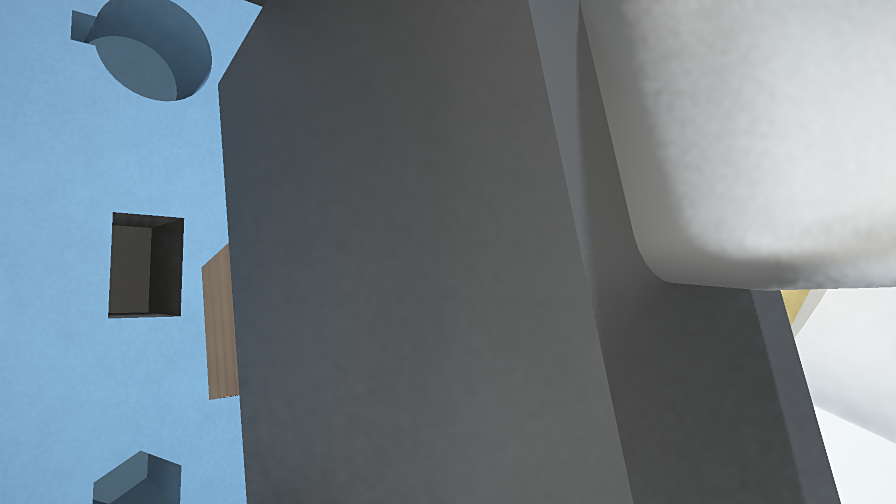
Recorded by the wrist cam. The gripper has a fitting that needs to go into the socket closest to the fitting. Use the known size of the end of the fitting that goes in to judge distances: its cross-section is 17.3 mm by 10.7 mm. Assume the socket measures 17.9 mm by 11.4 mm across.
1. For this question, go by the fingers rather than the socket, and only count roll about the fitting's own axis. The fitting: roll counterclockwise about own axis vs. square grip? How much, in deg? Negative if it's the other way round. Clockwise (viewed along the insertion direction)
1
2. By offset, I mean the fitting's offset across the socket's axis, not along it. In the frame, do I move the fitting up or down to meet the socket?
up
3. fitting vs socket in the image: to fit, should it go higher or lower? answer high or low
high
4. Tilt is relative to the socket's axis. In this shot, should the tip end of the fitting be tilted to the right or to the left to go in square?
It should be tilted to the left.
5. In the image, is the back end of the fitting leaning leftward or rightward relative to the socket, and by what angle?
Leftward, 4°
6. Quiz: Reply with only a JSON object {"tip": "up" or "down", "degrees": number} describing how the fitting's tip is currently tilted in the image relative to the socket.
{"tip": "down", "degrees": 12}
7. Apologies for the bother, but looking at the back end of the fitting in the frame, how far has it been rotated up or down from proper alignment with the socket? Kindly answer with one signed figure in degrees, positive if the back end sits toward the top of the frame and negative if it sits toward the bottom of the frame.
+12°
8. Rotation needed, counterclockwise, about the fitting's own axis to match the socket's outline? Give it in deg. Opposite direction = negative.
-1
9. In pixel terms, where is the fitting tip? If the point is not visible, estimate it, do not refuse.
(244, 329)
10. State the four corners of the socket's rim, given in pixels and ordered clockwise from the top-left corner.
(112, 211), (184, 217), (180, 316), (107, 318)
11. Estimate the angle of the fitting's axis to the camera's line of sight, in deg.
19 degrees
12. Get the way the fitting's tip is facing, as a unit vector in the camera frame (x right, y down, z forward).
[-0.60, 0.26, 0.76]
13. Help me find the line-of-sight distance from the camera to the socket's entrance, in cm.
11.0 cm
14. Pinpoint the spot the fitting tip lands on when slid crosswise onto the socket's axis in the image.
(209, 258)
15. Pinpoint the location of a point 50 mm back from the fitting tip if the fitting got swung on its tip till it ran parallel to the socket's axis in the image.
(526, 371)
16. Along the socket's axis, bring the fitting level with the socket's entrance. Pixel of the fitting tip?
(176, 319)
